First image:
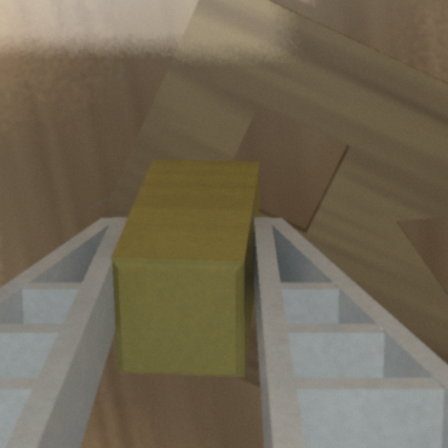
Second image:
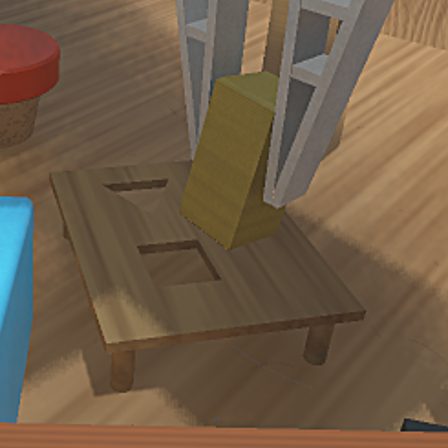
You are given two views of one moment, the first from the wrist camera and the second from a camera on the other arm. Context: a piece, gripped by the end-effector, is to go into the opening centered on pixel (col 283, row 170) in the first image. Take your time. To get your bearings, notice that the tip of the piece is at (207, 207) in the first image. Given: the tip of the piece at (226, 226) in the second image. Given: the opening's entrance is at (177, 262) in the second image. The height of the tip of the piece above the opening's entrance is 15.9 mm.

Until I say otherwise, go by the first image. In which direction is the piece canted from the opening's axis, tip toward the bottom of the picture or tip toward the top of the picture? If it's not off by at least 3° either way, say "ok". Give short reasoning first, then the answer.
Tip at (207, 207)
30 mm back along its center line: (180, 313)
If it were straight, that would be at (197, 280)
The difference has a component of 34.8 px toward the bottom of the picture
At about 8.49 px/mm, that's 34.8 / 8.49 = 4.1 mm
Its back end leans asin(4.1 / 30) = 8° that way, so its tip points toward the top of the picture
Answer: up

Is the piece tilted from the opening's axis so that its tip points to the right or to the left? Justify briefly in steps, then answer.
Tip at (207, 207)
30 mm back along its center line: (180, 313)
If it were straight, that would be at (197, 280)
The difference has a component of 18.2 px to the left
At about 8.98 px/mm, that's 18.2 / 8.98 = 2.0 mm
Its back end leans asin(2.0 / 30) = 4° that way, so its tip points to the right
Answer: right

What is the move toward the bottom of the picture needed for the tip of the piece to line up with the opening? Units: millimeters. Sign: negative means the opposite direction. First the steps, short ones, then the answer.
Tip at (207, 207), opening at (283, 170)
Gap along the axis ≈ 15.9 mm
Pushed straight in, it lands at (211, 179)
Its miss has a component of 9.4 px toward the bottom of the picture
Scale that way ≈ 6.32 px/mm
Offset = 9.4 / 6.32 = 1.5 mm
Answer: -1.5

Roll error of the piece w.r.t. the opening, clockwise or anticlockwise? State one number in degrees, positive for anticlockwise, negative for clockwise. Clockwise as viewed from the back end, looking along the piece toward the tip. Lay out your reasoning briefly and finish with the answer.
Across its tip, its midline runs from (161, 205) to (253, 208)
Matched to the opening, that would run from (165, 188) to (249, 225)
So it's rolled about 25° anticlockwise
Answer: 25
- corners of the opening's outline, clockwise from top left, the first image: (258, 104), (350, 146), (306, 233), (216, 193)
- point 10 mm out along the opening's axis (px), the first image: (285, 186)
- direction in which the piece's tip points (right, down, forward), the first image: [0.08, -0.36, 0.93]
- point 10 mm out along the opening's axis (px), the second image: (181, 226)
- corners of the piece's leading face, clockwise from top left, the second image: (183, 216), (224, 204), (268, 236), (227, 250)
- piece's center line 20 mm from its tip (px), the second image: (252, 142)
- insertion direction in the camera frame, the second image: [-0.01, 0.88, 0.48]
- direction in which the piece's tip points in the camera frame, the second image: [-0.16, 0.88, 0.46]
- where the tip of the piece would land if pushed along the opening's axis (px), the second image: (217, 285)
